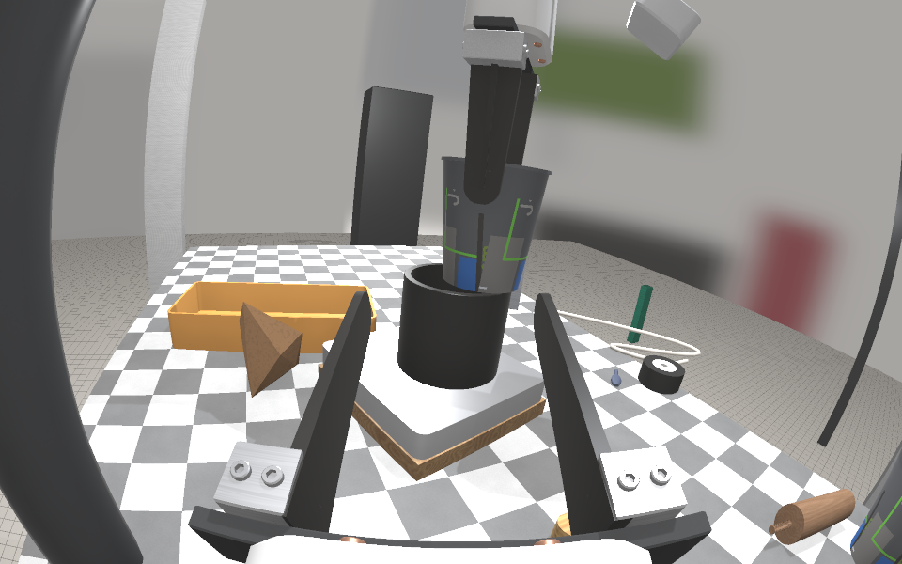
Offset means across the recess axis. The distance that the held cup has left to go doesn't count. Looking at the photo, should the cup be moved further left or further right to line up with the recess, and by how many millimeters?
Further left, 15.2 mm

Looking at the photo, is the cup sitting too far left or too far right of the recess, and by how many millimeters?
Too far right, 15.2 mm
